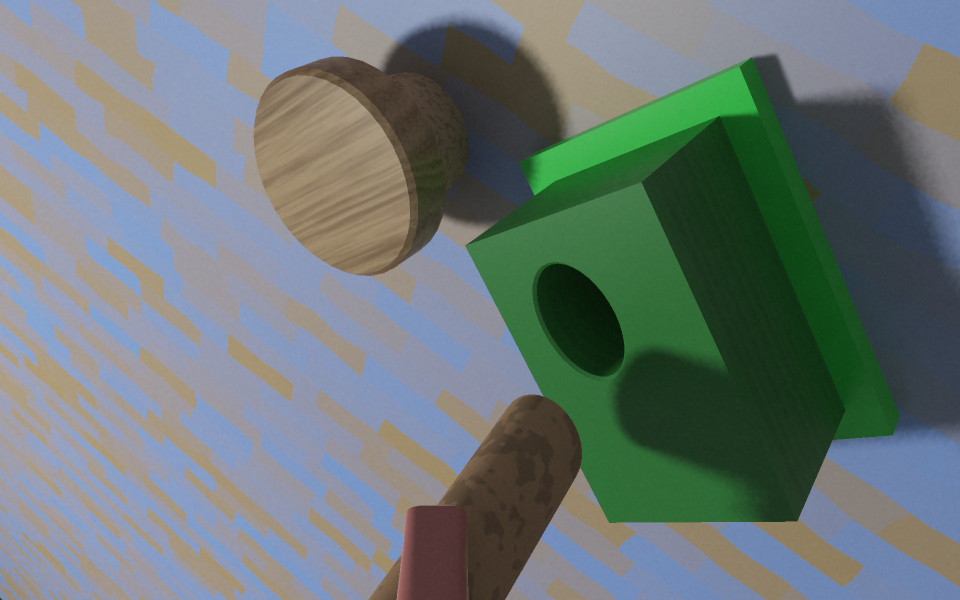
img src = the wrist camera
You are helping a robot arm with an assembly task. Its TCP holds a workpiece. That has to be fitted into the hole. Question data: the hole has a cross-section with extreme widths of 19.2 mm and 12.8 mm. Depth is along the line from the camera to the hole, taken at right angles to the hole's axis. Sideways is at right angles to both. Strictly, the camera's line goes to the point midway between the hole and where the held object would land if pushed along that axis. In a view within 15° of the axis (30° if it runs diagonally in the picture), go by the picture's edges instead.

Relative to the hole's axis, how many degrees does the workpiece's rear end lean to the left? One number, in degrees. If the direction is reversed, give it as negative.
-6
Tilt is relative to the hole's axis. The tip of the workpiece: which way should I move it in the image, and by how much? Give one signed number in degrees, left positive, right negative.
-6°
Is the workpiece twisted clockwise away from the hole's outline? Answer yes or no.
Yes
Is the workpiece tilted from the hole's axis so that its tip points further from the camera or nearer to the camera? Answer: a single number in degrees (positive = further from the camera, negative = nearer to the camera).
-1
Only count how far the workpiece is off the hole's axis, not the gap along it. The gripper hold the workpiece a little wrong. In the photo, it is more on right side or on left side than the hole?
Right side
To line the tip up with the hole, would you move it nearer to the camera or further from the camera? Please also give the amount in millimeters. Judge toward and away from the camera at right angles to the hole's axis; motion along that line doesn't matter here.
8.0 mm nearer
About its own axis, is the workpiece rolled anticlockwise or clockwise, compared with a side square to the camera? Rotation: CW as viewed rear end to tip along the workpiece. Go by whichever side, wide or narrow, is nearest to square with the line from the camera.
Anticlockwise
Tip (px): (540, 444)
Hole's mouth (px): (578, 322)
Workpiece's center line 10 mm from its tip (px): (507, 494)
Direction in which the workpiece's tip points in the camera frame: [0.48, -0.54, 0.69]
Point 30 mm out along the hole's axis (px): (461, 441)
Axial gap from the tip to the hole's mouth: 15.1 mm
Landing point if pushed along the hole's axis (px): (590, 386)
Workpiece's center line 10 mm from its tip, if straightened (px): (502, 488)
